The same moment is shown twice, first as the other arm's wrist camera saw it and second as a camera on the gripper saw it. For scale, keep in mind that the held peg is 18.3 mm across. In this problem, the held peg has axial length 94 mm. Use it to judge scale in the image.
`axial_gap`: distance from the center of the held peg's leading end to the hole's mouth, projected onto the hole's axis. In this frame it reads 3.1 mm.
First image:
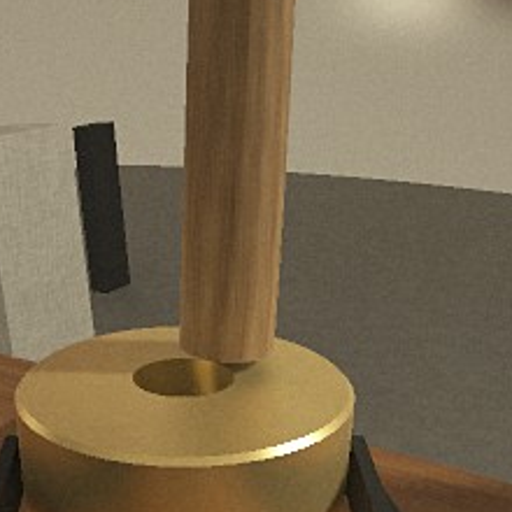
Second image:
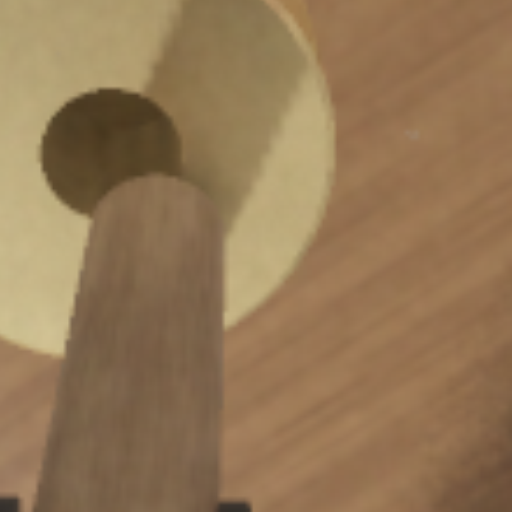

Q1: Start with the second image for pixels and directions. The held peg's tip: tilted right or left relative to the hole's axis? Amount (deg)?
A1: Right, 1°

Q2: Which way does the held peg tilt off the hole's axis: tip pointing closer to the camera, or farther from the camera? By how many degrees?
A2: Closer, 1°

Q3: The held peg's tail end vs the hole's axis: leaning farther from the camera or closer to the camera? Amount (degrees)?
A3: Farther, 1°

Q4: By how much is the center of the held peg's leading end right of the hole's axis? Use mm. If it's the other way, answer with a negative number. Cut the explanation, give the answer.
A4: 7

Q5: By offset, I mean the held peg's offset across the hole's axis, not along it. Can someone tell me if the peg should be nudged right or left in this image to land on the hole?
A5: It should be nudged left.

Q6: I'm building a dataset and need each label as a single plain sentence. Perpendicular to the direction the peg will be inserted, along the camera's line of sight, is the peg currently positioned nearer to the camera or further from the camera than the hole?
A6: It is positioned further from the camera.

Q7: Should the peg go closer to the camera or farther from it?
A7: Closer
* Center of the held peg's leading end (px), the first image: [226, 344]
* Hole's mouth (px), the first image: [183, 376]
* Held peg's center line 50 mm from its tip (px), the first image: [238, 83]
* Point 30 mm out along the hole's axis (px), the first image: [183, 217]
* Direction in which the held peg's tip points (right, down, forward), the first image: [-0.03, 0.87, 0.50]
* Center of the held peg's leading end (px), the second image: [157, 239]
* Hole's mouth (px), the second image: [111, 156]
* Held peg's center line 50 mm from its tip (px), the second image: [135, 429]
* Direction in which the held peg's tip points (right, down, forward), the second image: [0.08, -0.55, 0.83]
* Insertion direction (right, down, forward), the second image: [0.05, -0.53, 0.85]
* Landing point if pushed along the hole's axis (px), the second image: [157, 230]
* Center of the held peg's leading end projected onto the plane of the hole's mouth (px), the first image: [226, 359]
